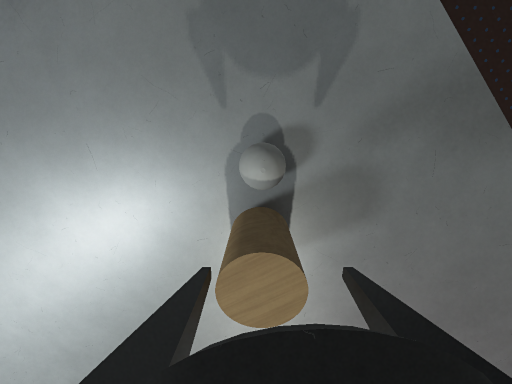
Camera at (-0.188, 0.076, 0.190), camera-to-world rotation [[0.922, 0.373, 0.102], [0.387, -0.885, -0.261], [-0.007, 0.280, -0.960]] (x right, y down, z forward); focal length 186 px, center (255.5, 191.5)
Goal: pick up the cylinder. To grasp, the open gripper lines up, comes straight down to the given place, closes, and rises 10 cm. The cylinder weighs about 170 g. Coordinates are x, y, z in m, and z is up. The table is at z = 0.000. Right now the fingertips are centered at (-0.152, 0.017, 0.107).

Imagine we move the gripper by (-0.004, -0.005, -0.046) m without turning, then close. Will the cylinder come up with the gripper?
No.
